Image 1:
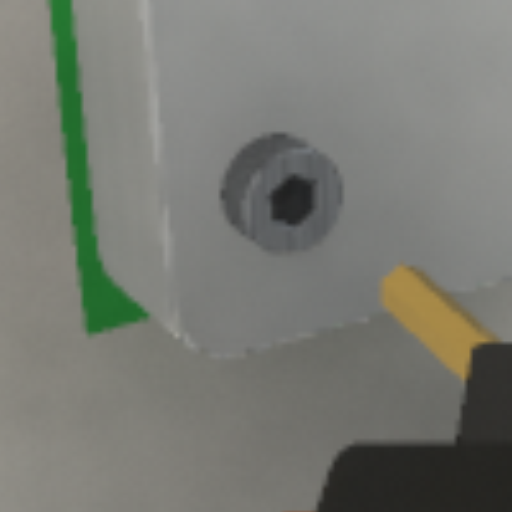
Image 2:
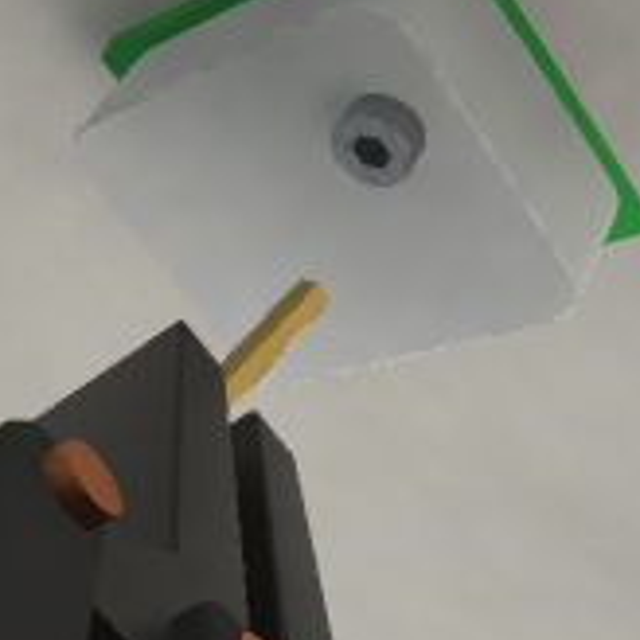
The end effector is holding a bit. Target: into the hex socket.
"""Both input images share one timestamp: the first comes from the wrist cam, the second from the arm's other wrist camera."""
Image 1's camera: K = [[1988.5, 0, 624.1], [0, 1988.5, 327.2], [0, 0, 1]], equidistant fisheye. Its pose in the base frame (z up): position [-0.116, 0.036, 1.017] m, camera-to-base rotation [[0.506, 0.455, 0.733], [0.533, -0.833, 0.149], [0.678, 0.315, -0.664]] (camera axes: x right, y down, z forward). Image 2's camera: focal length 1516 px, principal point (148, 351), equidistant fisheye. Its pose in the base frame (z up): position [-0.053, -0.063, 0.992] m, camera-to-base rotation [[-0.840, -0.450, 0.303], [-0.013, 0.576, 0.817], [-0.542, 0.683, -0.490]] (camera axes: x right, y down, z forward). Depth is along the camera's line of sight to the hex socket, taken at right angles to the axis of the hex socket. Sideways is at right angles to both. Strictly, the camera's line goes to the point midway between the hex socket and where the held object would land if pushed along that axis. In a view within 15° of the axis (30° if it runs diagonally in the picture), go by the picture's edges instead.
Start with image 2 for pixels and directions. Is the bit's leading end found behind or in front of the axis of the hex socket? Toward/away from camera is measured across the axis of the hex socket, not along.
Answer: In front
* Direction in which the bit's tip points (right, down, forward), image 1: [-0.59, -0.48, 0.65]
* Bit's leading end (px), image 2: (312, 293)
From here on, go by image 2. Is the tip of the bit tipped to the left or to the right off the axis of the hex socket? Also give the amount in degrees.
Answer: 8 degrees right
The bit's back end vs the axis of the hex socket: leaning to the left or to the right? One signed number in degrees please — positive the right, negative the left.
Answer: -8
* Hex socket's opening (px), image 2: (369, 154)
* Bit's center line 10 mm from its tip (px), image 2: (258, 351)
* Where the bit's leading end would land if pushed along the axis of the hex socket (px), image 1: (263, 195)
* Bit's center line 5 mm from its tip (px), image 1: (434, 317)
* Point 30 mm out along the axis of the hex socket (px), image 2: (248, 341)
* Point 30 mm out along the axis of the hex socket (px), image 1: (489, 328)
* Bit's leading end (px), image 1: (399, 285)
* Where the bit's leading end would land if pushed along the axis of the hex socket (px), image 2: (397, 157)
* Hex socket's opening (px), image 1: (296, 203)
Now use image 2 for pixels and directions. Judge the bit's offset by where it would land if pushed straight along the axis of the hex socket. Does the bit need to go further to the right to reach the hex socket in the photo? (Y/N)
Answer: N
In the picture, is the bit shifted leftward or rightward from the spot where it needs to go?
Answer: It's shifted rightward.
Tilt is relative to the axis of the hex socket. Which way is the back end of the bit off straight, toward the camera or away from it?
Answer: Toward the camera, by 4°.
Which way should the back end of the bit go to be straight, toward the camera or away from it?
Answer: Away from the camera, by 4°.
